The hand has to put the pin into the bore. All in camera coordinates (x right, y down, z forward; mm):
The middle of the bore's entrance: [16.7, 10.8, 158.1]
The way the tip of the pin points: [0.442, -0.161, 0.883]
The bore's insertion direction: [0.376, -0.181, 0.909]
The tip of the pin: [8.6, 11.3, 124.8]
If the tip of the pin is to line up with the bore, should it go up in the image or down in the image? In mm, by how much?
down, 6 mm
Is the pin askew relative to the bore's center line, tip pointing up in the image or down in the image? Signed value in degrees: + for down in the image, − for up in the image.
1
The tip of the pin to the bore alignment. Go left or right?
left
